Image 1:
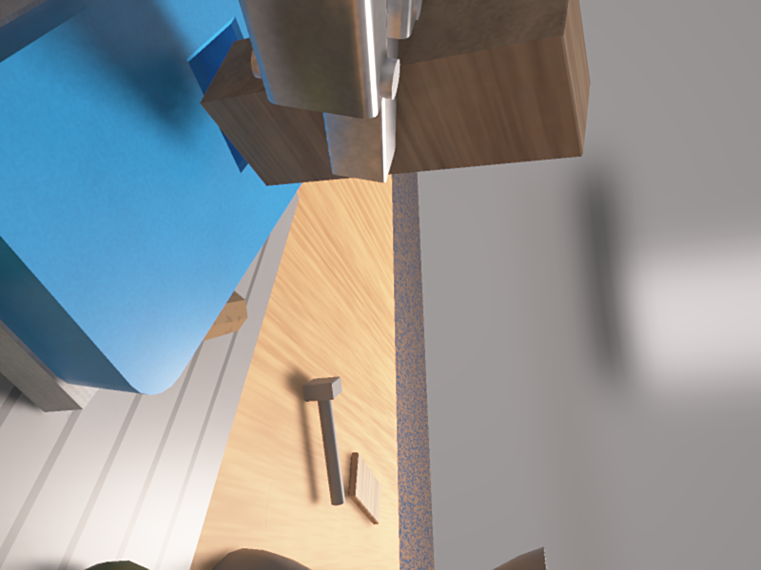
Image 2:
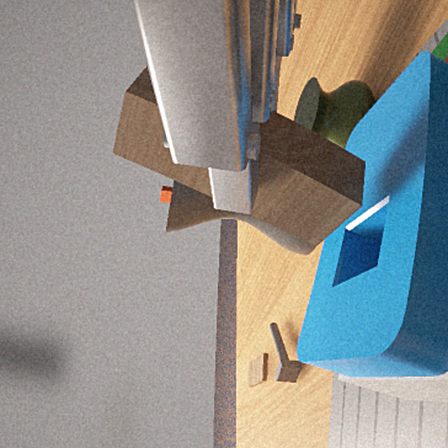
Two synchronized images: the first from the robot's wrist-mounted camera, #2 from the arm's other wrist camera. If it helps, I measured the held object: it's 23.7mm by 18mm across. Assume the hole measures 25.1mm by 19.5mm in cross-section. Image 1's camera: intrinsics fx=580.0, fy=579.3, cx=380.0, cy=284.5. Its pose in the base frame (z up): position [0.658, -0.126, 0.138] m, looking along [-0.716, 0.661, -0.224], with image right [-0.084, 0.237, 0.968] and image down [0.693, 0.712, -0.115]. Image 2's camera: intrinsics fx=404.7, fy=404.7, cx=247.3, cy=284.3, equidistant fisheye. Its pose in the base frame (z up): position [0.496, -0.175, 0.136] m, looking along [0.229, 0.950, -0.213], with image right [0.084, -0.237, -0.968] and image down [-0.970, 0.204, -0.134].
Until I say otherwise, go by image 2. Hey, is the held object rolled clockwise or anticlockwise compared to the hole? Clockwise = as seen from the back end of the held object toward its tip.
Anticlockwise
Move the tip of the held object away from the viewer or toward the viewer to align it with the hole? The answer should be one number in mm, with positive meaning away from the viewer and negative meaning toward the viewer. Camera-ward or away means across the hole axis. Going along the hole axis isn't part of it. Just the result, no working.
-5.1
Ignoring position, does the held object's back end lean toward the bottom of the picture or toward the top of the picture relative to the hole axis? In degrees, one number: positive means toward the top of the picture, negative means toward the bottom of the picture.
4.5
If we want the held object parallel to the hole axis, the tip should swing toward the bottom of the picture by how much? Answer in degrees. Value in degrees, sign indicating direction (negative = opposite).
-4.5
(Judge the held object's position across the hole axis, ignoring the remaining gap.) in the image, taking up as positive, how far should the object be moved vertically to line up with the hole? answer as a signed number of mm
-8.4 mm
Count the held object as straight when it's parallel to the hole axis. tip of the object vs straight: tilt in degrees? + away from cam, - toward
+3.1°
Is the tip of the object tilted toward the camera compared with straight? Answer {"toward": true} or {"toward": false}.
{"toward": false}
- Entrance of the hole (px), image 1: (237, 95)
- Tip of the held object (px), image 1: (249, 116)
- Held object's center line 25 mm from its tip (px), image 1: (352, 99)
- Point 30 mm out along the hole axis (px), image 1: (358, 83)
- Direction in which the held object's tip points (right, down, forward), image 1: [-0.89, 0.00, 0.45]
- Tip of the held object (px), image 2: (341, 205)
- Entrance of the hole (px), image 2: (359, 244)
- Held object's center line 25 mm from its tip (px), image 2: (266, 166)
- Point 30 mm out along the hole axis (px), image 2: (264, 205)
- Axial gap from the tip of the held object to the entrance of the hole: 8.1 mm
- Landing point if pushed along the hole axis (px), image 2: (364, 215)
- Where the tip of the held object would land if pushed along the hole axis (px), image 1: (218, 119)
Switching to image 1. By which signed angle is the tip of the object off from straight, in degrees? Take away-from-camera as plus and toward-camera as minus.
+4.3°
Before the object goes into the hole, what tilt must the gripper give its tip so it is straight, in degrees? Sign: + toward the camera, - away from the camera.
+4.3°
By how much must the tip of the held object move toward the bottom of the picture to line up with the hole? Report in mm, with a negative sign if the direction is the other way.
-4.5
